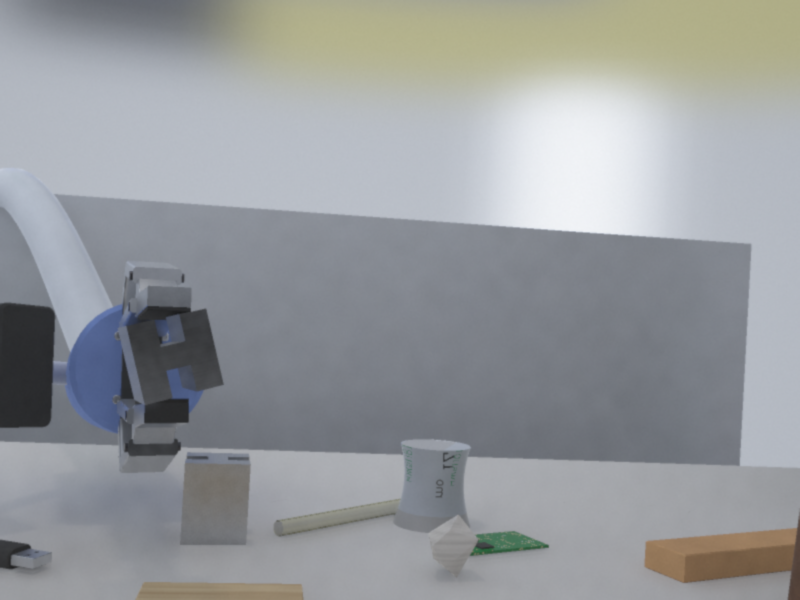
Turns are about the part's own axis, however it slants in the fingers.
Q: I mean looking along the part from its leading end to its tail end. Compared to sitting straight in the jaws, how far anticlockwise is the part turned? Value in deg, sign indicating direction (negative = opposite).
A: 14.6
